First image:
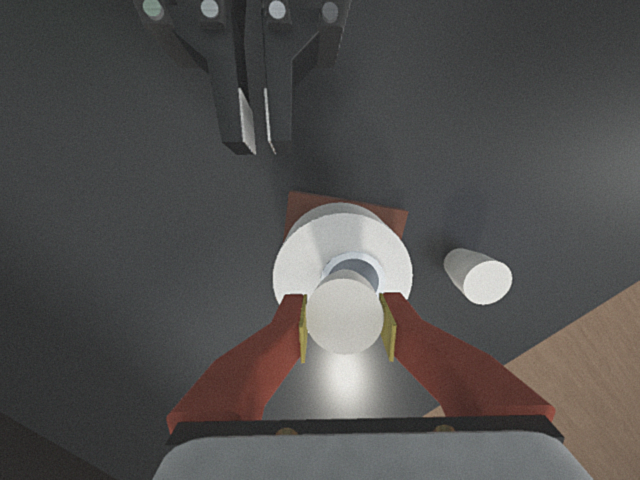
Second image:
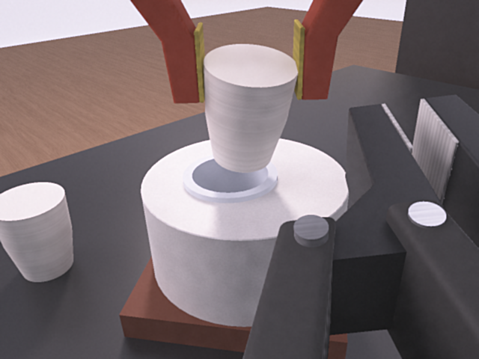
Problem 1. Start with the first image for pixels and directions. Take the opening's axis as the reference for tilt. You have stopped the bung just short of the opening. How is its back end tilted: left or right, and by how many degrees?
Left, 4°

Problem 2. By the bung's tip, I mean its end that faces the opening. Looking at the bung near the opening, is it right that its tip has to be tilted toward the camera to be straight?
Yes

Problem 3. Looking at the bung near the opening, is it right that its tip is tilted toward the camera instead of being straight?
No

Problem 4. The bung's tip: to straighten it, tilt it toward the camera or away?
Toward, by 13°.

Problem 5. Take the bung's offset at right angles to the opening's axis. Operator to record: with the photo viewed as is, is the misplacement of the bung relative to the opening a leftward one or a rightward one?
Leftward

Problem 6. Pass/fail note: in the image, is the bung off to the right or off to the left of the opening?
Off to the left

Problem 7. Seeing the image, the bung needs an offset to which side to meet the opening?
The right
